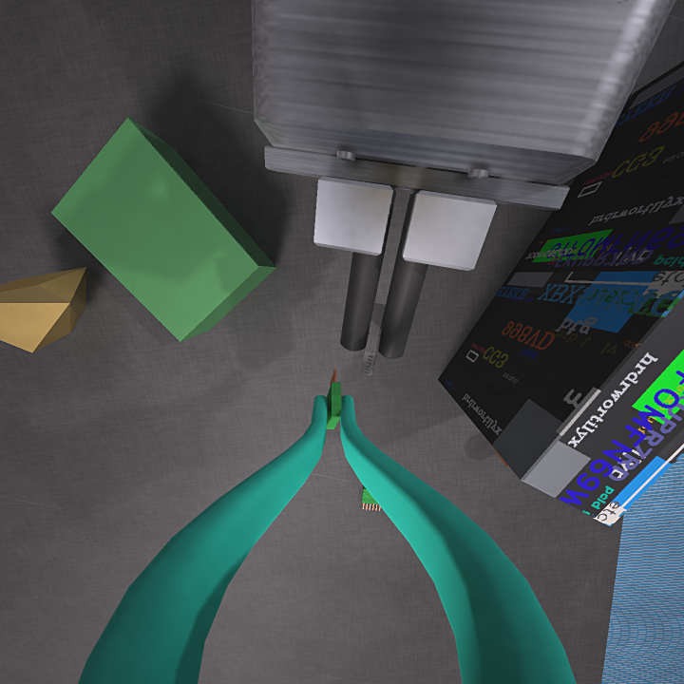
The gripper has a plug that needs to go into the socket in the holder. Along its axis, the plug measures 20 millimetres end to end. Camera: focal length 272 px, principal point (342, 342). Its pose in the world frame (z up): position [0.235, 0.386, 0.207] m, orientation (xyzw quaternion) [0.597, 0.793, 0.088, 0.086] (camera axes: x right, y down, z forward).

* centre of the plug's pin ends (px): (333, 374)
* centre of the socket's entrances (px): (368, 365)
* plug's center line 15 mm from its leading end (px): (333, 410)
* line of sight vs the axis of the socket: 61.6 deg
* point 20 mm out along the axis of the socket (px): (358, 417)
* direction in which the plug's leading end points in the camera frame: [-0.01, -0.84, 0.54]
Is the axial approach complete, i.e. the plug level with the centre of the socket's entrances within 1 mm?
yes
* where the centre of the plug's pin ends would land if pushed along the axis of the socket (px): (333, 373)
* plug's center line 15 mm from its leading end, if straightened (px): (324, 409)
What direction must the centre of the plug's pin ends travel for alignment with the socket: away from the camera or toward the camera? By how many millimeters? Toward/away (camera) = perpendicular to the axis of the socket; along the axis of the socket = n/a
13 mm toward
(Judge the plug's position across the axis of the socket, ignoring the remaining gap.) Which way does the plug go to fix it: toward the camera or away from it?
Toward the camera, 13 mm.
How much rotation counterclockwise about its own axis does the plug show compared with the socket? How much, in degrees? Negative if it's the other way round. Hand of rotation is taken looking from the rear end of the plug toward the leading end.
-8.5
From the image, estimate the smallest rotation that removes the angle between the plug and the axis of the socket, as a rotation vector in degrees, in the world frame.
[9, 2, -9]
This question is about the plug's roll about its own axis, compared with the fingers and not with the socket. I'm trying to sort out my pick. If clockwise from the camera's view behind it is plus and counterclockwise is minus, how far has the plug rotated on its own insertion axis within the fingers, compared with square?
8.5°
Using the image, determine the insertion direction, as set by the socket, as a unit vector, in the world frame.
[-0.69, 0.00, -0.72]
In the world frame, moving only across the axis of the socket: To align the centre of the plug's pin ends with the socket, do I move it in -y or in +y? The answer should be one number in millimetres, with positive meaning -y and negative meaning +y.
-11
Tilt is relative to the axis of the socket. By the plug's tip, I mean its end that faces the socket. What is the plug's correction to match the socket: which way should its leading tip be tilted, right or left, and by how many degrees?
Right, 12.6 degrees
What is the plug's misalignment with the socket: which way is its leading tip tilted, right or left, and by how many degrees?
Left, 12.6 degrees
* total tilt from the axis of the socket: 12.6 deg
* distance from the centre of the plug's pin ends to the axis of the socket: 18 mm
